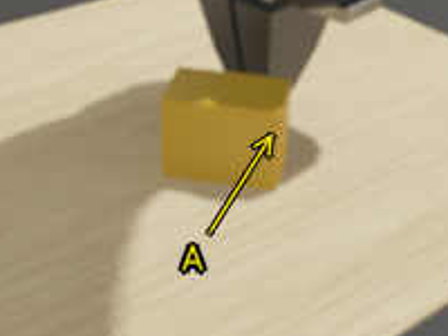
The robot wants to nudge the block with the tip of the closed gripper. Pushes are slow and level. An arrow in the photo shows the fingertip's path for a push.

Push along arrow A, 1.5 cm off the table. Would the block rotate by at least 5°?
Yes
